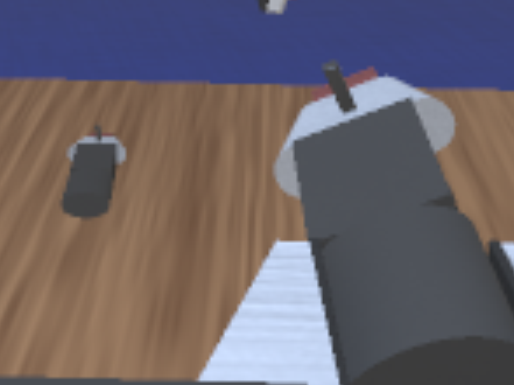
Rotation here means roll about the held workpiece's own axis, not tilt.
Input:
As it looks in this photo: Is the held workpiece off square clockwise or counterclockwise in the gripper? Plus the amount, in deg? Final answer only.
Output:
Counterclockwise, 23.3 deg
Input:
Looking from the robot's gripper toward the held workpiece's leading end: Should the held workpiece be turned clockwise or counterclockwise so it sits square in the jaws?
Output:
Clockwise
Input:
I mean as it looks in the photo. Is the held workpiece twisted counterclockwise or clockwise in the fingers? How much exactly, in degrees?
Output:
Counterclockwise, 23.3 deg
